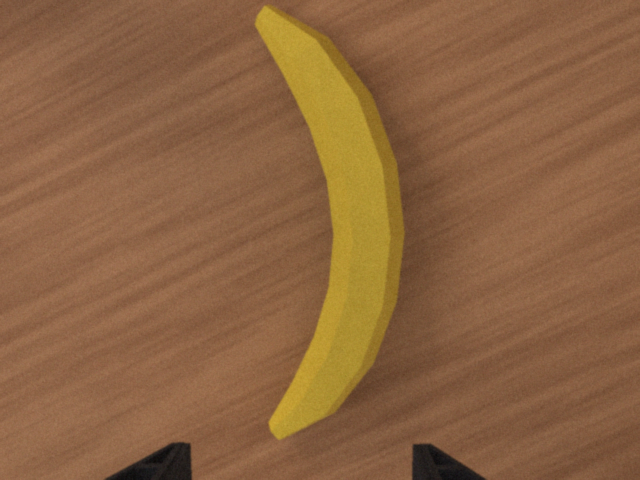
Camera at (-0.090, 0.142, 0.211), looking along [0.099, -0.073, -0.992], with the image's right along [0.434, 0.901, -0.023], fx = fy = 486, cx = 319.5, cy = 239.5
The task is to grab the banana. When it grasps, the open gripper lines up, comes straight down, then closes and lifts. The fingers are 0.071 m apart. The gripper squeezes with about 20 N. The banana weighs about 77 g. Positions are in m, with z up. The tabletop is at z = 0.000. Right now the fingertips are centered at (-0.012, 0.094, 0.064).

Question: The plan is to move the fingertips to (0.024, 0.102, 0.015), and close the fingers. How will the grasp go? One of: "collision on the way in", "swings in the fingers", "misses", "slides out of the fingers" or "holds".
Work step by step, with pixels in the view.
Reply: Open fingertips: (280, 462) and (446, 463)
Their height above the table: 0.015 m
Way in: clear.
Between the pads: nothing. They close 0.007 m short of it.
Answer: misses

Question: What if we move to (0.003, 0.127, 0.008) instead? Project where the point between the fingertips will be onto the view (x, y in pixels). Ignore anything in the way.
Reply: (393, 389)
